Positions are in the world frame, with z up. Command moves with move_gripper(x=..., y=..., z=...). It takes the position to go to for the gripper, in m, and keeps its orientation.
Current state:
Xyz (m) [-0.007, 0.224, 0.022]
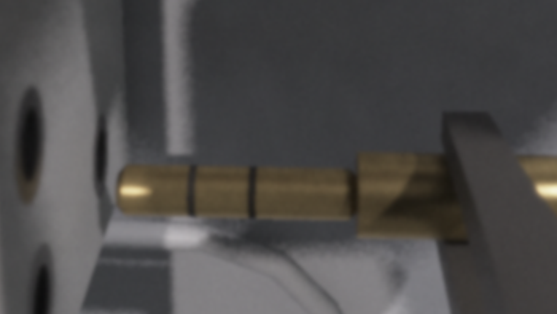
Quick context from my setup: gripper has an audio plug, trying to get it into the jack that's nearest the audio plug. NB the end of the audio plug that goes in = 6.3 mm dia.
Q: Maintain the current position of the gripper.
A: move_gripper(x=-0.007, y=0.224, z=0.022)
